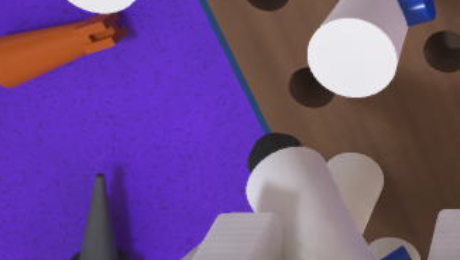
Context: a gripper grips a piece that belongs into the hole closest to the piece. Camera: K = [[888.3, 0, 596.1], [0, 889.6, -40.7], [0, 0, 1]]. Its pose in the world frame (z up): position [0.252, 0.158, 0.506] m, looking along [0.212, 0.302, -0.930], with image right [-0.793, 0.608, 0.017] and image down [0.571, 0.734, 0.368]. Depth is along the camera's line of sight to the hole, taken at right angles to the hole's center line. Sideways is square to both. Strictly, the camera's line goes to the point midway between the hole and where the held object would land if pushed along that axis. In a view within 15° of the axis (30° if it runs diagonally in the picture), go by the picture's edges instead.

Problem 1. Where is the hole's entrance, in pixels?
(311, 87)

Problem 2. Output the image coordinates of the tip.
(270, 147)

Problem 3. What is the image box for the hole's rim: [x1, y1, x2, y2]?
[288, 67, 335, 107]

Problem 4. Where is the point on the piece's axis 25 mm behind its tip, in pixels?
(320, 245)

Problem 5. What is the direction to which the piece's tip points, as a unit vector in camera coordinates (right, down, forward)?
[-0.54, -0.35, 0.76]

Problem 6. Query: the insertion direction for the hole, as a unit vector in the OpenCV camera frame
[-0.02, -0.37, 0.93]

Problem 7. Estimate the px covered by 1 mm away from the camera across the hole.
4.7

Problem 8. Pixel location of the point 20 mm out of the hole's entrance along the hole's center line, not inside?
(277, 150)

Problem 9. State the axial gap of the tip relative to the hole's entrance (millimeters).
26.1 mm

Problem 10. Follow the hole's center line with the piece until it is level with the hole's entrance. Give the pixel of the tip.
(317, 66)

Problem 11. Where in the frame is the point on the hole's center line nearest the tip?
(264, 172)

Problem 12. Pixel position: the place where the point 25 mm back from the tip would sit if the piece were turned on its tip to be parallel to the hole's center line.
(207, 259)

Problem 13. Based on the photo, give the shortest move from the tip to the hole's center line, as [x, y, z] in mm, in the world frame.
[3.9, 2.6, 0.0]

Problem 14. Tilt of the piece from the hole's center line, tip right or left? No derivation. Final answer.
left

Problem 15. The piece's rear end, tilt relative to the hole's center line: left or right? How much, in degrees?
right, 28 degrees

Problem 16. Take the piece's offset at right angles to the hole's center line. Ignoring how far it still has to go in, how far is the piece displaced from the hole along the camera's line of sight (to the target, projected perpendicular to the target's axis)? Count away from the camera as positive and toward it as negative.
-4.6 mm

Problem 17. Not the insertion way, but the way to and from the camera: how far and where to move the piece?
4.6 mm farther from the camera

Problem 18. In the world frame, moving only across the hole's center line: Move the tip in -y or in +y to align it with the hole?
+y

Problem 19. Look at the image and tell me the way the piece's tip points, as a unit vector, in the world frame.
[0.39, -0.36, -0.85]

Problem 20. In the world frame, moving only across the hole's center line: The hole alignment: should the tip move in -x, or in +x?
+x
